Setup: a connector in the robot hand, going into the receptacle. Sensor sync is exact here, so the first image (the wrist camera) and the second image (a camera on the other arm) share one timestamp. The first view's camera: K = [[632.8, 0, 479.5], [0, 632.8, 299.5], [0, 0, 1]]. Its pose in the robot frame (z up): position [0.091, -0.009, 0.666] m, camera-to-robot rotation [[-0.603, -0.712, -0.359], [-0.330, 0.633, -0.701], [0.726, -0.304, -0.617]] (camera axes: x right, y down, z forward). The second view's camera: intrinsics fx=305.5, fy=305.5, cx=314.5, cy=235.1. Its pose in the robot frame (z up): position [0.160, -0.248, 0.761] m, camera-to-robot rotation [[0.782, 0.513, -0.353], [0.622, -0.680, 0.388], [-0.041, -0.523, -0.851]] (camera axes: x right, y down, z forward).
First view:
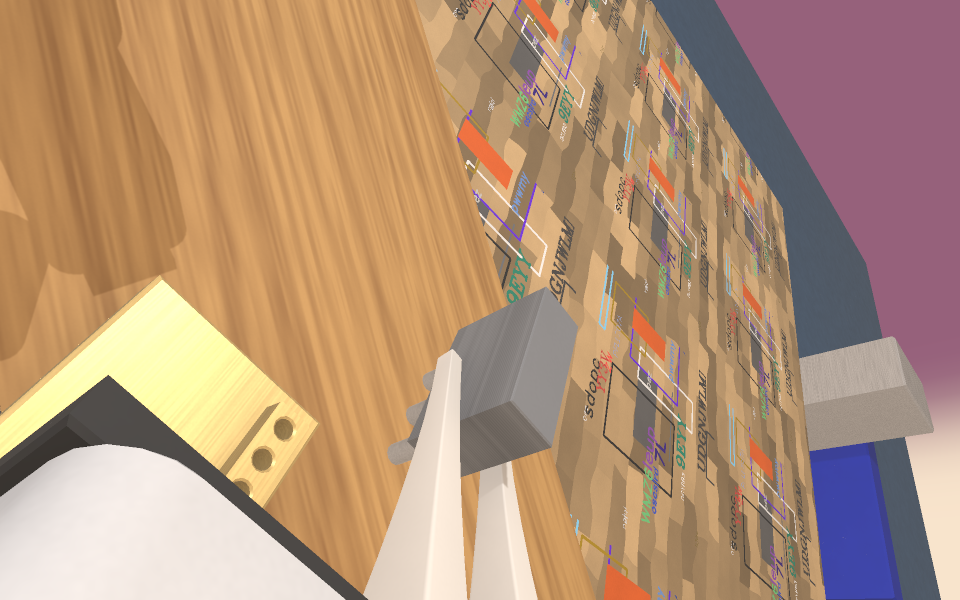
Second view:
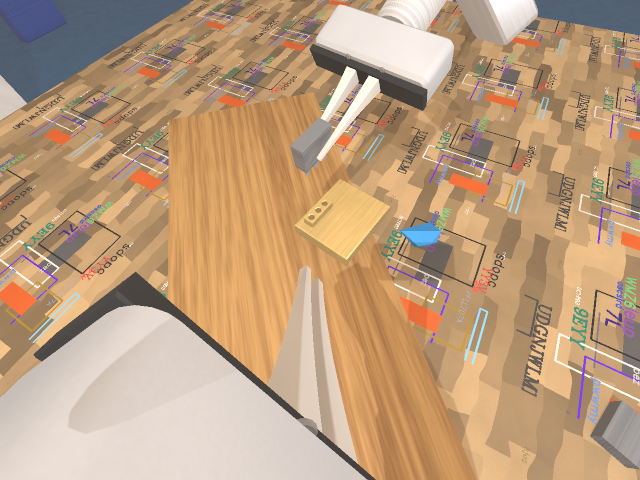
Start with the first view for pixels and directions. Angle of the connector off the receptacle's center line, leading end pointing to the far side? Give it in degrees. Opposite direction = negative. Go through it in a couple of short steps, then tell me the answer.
Leading end at (413, 416)
30 mm back along its center line: (510, 375)
If it were straight, that would be at (507, 388)
The difference has a component of 7.7 px to the far side
At about 2.91 px/mm, that's 7.7 / 2.91 = 2.6 mm
Its tail end leans asin(2.6 / 30) = 5° that way, so its leading end points to the near side
Answer: -5
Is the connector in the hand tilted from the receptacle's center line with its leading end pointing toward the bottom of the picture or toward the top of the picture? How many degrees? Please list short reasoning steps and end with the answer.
Leading end at (413, 416)
30 mm back along its center line: (510, 375)
If it were straight, that would be at (507, 388)
The difference has a component of 12.4 px toward the top of the picture
At about 4.76 px/mm, that's 12.4 / 4.76 = 2.6 mm
Its tail end leans asin(2.6 / 30) = 5° that way, so its leading end points toward the bottom of the picture
Answer: Down, 5°
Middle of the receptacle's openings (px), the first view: (263, 459)
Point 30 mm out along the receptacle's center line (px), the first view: (319, 443)
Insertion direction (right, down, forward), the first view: [-0.73, 0.30, 0.62]
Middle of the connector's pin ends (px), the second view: (315, 165)
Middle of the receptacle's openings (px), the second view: (318, 209)
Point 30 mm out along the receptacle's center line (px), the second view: (317, 192)
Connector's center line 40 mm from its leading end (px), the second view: (310, 134)
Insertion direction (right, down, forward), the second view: [0.04, 0.52, 0.85]
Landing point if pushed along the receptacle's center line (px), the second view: (318, 209)
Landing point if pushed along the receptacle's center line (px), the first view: (263, 459)
